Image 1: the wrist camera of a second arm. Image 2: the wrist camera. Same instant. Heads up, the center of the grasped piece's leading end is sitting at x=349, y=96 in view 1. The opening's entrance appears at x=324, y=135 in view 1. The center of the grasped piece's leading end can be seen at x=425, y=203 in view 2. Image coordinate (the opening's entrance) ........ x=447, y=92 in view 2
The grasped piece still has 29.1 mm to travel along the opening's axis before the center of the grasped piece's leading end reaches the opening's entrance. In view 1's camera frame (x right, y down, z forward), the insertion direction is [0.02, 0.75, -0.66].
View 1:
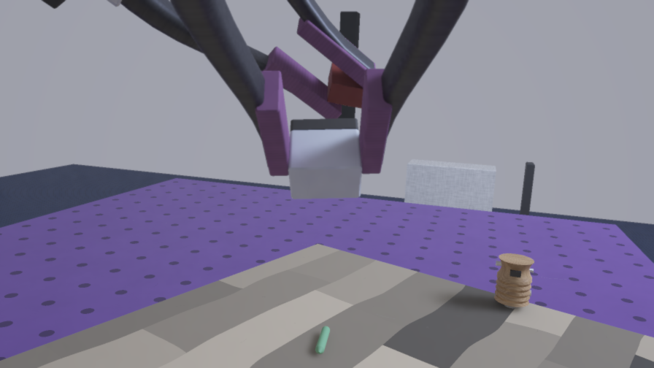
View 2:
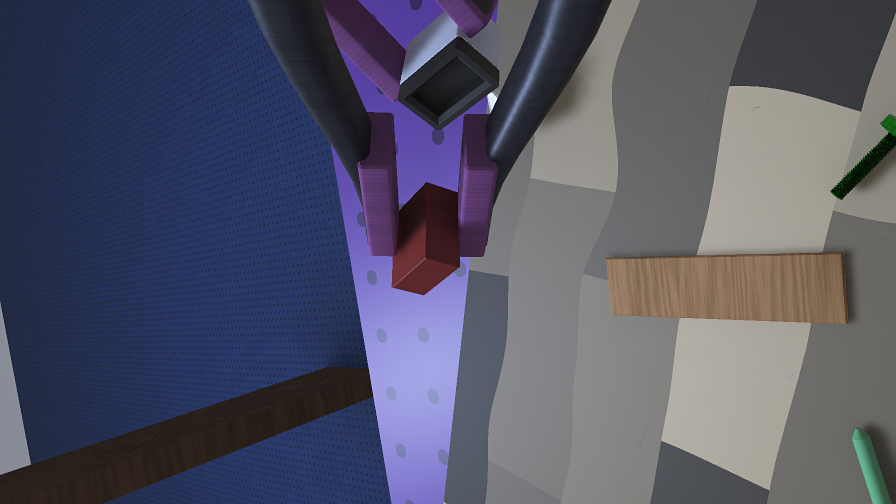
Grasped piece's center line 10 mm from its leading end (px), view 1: x=349, y=84
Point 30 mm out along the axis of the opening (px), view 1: x=323, y=84
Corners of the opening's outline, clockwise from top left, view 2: x=410, y=99, x=457, y=61, x=484, y=84, x=437, y=120
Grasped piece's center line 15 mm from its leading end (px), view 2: x=425, y=255
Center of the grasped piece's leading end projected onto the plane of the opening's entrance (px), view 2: x=435, y=125
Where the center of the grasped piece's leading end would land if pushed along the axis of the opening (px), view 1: x=353, y=145

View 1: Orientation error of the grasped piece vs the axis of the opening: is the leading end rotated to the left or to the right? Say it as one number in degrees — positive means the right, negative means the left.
-2

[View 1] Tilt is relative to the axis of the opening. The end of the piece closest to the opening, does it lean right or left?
It leans left.

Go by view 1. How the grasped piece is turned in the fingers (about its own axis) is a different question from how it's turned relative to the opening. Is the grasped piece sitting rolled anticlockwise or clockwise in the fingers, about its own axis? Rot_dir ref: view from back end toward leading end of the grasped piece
Clockwise

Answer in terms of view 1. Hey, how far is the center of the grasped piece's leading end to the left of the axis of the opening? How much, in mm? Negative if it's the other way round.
-10.5

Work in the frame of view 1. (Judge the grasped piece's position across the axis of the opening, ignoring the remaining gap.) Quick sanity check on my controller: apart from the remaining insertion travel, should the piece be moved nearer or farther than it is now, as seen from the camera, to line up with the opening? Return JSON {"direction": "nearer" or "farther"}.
{"direction": "nearer"}

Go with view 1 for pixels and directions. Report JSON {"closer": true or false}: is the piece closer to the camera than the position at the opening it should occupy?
{"closer": false}

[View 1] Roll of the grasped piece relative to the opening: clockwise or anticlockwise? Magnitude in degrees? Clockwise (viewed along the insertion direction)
13° anticlockwise

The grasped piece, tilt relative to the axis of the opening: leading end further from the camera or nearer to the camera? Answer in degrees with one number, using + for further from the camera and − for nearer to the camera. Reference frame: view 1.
-9

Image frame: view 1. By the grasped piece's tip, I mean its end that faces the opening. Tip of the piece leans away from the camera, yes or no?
No
